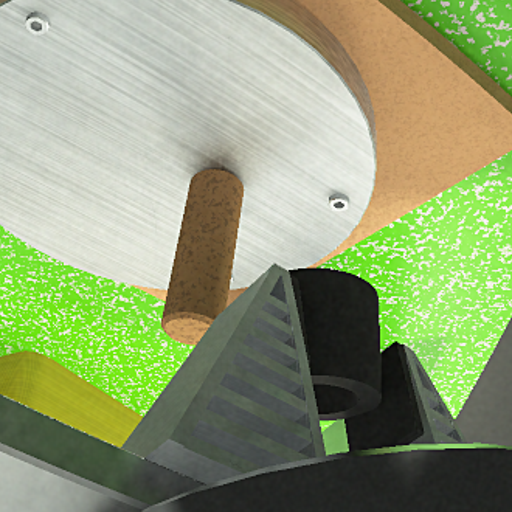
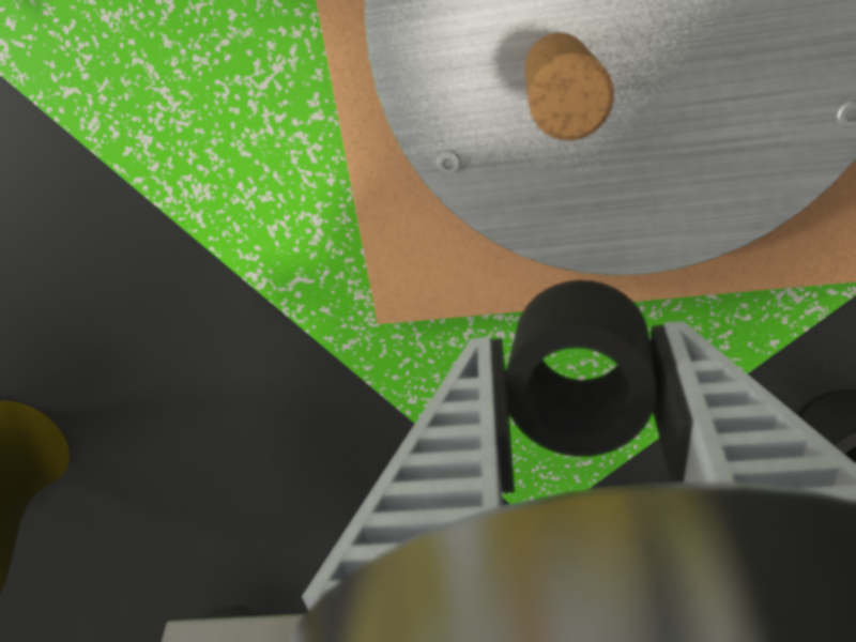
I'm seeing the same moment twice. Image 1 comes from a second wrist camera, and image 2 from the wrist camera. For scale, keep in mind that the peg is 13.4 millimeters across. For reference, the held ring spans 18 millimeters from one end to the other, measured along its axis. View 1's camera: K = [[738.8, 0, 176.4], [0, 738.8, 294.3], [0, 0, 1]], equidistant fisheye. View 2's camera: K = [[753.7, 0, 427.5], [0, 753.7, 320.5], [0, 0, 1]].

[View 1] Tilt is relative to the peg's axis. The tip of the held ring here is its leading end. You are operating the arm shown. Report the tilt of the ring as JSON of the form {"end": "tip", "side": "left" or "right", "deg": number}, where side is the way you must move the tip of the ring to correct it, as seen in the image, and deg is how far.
{"end": "tip", "side": "right", "deg": 4}

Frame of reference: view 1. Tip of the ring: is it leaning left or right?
Left.

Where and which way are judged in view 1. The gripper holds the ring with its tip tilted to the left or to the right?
The tip is tilted to the left.

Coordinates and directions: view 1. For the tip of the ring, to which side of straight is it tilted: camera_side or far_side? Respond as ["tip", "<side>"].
["tip", "camera_side"]

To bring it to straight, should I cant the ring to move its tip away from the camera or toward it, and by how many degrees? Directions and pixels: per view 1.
Tip away from the camera, 5°

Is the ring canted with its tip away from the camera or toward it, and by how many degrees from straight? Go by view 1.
Tip toward the camera, 5°

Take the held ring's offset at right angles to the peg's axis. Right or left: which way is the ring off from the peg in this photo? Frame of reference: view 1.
It's off to the right.

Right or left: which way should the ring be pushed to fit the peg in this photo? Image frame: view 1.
It should be pushed to the left.

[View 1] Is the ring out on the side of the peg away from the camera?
No

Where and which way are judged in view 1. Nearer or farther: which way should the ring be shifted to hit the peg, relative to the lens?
Farther
